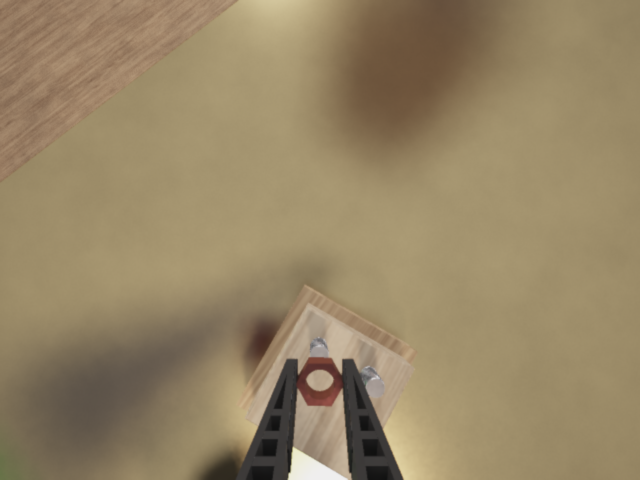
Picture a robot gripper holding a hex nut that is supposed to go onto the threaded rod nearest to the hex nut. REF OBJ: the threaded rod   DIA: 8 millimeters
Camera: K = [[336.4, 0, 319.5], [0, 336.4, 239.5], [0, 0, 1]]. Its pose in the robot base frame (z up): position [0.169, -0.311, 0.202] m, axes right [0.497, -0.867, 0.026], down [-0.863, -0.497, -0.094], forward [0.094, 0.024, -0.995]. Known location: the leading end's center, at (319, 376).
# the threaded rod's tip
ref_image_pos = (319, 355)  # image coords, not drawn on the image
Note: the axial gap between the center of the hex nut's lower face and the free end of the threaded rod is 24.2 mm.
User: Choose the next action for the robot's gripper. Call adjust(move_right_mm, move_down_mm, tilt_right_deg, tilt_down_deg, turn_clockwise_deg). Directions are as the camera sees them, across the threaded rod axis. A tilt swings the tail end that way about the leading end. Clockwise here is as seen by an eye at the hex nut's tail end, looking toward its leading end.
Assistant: adjust(0.5, -0.9, 1, -3, 0)
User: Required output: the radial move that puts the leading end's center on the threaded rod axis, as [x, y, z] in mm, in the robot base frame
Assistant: [1.0, 0.0, 0.0]
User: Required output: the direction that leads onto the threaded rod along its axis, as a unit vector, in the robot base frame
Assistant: [0.00, 0.00, -1.00]
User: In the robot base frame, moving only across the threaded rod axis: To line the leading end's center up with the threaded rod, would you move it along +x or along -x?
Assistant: +x
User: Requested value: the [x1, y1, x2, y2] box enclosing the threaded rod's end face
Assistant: [310, 345, 329, 365]
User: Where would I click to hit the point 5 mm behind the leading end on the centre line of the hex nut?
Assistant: (319, 382)
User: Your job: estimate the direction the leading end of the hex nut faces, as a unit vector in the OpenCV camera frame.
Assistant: [0.00, 0.04, 1.00]
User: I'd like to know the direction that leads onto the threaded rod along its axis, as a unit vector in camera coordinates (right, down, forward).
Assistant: [-0.03, 0.09, 1.00]
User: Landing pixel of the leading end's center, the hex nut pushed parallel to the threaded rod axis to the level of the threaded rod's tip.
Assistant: (318, 357)
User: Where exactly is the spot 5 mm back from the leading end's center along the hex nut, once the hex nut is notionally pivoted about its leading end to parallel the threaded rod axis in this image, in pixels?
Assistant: (320, 381)
